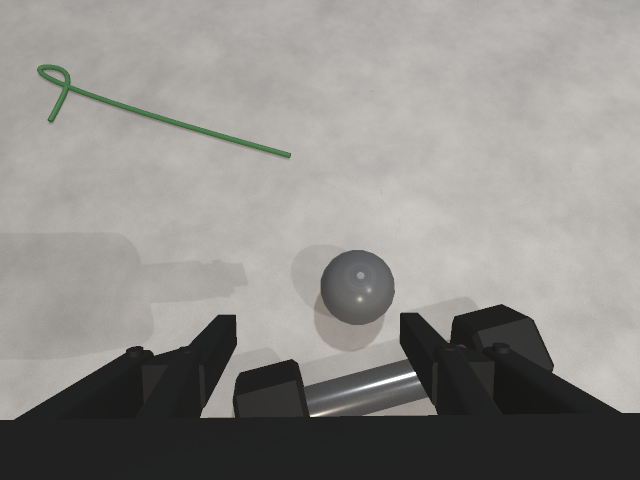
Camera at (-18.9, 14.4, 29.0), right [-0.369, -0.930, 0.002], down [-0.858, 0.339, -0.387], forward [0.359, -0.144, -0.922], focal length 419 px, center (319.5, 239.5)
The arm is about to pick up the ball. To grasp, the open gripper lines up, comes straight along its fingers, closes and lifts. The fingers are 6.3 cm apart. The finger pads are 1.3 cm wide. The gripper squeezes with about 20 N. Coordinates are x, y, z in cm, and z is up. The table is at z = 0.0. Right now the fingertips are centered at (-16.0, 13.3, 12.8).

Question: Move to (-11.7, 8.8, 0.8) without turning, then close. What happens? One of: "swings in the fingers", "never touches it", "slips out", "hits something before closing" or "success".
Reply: success
